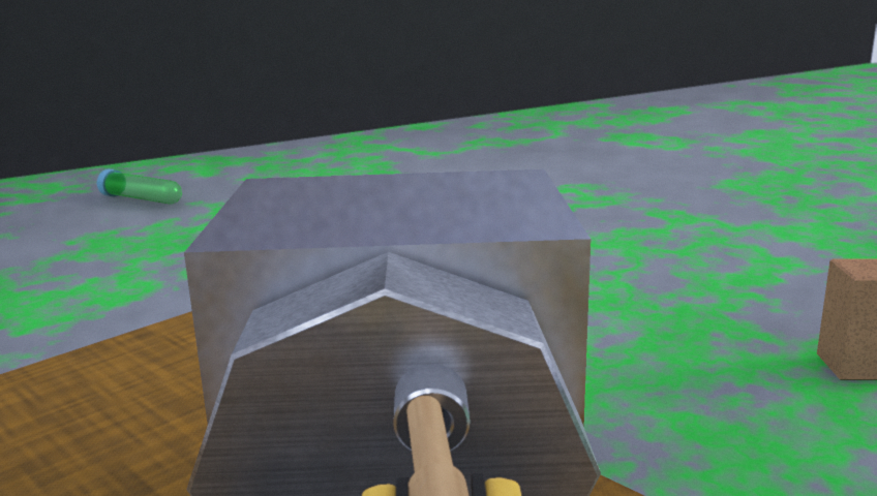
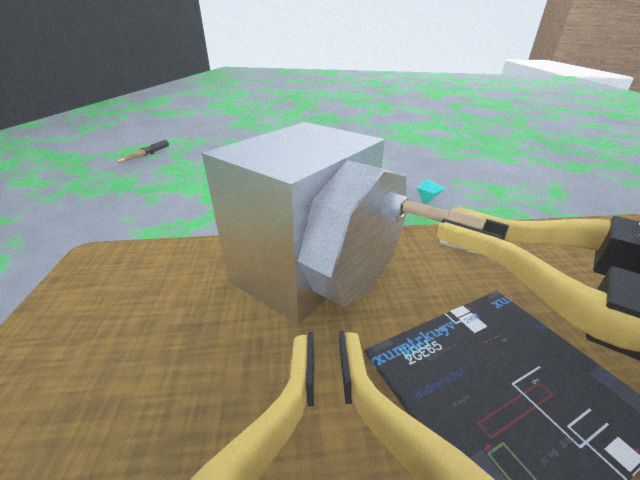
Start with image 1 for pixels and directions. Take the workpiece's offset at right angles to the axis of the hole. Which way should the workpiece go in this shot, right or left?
It should go right.
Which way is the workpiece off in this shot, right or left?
It's off to the left.
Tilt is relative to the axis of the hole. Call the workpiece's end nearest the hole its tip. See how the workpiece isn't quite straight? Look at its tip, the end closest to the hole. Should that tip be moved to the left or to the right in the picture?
Right
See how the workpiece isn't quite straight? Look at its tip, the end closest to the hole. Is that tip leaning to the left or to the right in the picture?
Left
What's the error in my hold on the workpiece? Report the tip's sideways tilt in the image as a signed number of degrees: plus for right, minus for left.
-4°
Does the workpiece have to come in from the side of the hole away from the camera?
No
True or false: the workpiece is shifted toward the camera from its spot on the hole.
True
